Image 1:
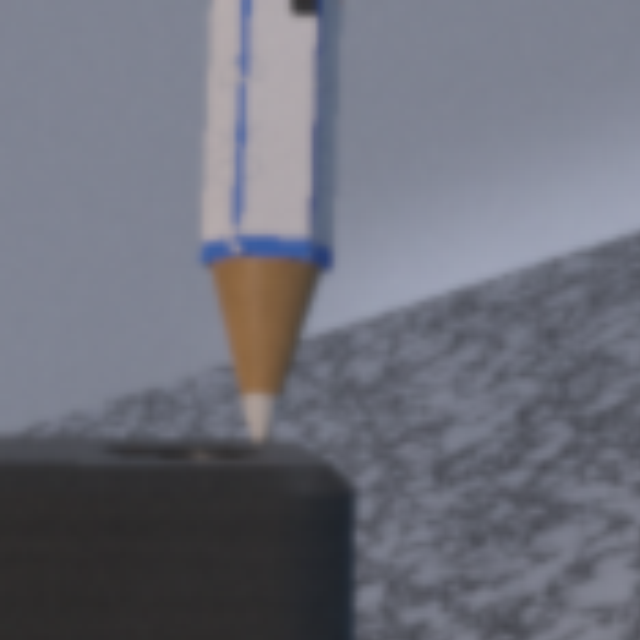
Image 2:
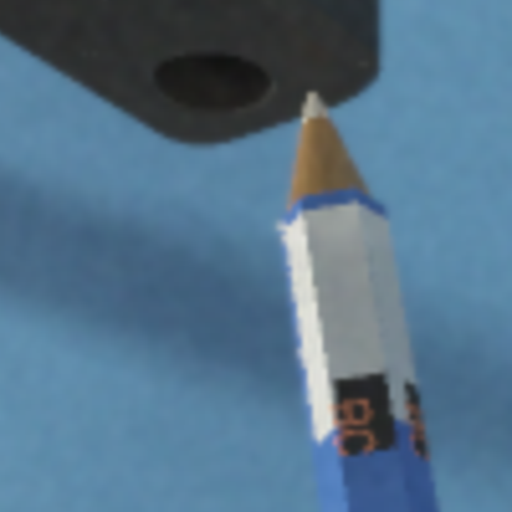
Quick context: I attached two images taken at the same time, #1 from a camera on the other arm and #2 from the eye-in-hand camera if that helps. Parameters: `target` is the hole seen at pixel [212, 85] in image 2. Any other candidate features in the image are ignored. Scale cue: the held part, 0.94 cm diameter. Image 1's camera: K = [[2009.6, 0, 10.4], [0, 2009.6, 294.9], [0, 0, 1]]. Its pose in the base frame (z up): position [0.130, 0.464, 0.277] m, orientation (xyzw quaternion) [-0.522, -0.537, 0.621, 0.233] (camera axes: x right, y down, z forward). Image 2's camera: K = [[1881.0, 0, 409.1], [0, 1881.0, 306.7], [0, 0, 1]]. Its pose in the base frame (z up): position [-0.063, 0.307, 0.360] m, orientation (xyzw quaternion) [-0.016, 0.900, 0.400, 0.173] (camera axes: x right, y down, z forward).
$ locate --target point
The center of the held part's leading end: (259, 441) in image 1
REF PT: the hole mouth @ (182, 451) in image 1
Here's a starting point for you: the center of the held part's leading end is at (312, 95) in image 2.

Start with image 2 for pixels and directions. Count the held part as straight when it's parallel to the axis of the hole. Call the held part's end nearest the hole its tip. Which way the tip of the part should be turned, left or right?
It should be turned to the right.
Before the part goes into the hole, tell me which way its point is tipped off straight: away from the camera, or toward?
Away
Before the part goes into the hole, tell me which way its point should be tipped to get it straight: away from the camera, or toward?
Toward
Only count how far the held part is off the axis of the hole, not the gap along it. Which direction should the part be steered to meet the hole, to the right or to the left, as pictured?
It should be steered to the left.
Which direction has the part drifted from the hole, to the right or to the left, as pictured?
It has drifted to the right.
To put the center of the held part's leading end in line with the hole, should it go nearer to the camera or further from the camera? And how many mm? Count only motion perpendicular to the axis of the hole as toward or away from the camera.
0 mm
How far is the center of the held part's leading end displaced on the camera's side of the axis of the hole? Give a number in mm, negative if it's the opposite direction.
0
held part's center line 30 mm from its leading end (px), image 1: (275, 29)
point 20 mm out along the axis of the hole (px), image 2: (201, 290)
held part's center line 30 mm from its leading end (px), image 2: (361, 397)
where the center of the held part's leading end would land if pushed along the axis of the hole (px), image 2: (312, 93)
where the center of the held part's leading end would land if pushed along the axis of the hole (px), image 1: (259, 444)
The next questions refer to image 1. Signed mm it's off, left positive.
-5 mm
